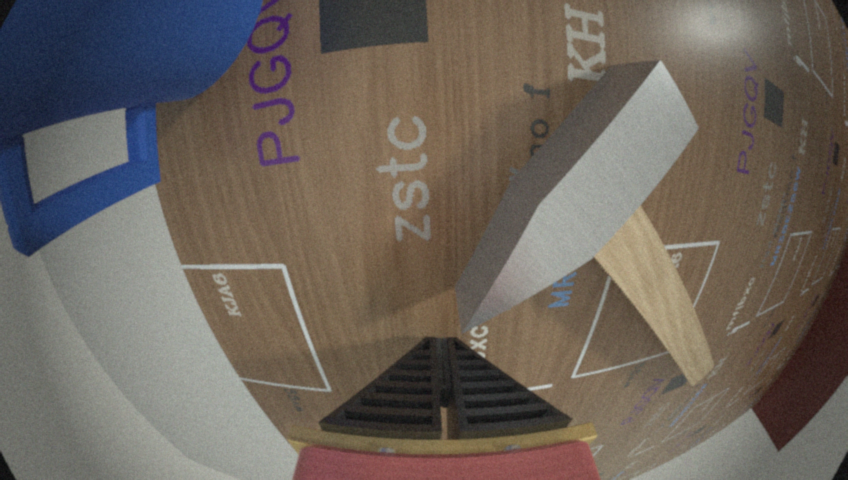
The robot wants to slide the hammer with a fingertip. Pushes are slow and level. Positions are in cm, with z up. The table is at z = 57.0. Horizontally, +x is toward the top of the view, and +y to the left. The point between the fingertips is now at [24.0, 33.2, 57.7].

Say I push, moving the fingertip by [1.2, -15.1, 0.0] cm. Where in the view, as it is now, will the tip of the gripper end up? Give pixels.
[701, 300]

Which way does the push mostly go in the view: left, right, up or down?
right

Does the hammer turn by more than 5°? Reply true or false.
true
